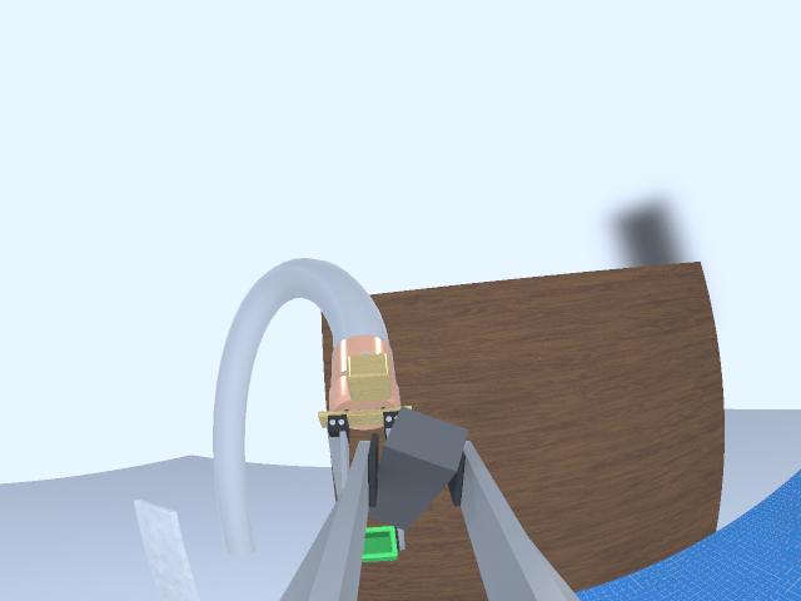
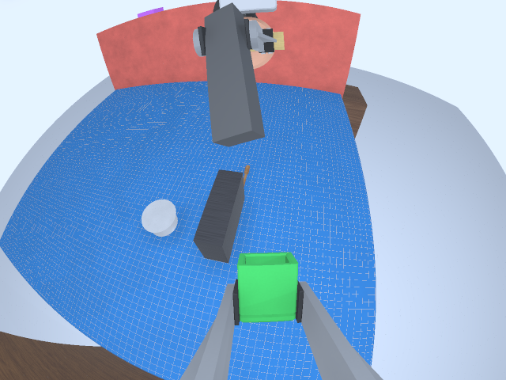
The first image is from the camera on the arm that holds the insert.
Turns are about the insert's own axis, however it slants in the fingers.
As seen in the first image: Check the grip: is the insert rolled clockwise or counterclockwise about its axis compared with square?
clockwise
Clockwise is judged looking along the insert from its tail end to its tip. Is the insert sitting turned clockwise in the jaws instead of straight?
yes
